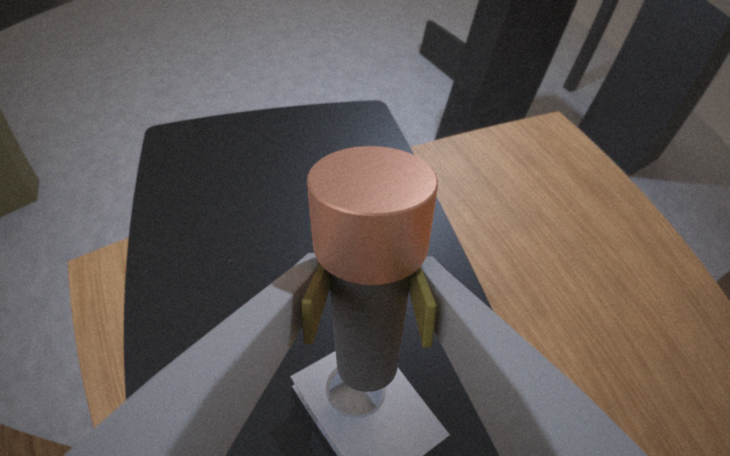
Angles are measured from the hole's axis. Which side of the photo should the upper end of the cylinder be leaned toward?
The right.
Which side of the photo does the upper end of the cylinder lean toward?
The left.
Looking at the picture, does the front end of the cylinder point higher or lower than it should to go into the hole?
lower
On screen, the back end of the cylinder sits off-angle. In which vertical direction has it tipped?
Up
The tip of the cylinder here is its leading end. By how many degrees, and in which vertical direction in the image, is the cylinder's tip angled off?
13° down
